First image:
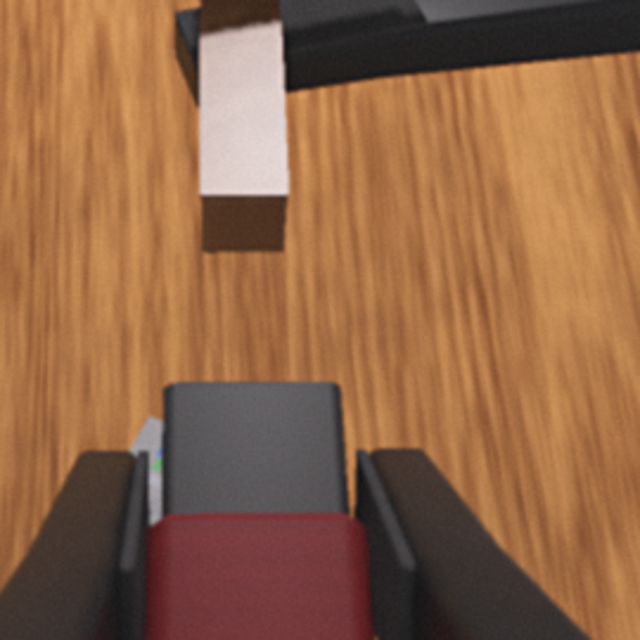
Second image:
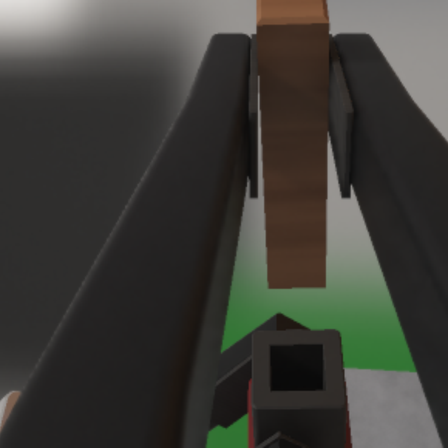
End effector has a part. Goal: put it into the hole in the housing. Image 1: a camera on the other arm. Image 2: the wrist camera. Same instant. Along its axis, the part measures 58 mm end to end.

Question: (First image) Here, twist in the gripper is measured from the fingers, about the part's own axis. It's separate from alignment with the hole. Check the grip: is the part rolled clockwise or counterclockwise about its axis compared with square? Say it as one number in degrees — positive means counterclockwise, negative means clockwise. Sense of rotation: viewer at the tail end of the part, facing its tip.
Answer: 0
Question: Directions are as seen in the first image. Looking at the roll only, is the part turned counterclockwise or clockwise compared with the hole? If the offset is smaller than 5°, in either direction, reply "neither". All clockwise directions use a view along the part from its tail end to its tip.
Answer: neither
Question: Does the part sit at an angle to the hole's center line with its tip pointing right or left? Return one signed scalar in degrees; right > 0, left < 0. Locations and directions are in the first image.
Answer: 0
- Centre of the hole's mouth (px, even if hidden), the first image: [249, 428]
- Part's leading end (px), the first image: [243, 228]
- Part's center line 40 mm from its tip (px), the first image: [238, 7]
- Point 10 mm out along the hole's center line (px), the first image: [247, 356]
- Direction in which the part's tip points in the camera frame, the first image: [0.00, 0.87, -0.50]
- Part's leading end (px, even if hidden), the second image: [295, 269]
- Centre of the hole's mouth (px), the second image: [297, 366]
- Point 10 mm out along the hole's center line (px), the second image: [297, 335]
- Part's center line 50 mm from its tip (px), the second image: [292, 45]
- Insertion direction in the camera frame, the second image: [0.05, 0.82, 0.58]
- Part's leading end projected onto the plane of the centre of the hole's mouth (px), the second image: [297, 366]
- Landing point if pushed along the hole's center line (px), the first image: [249, 428]
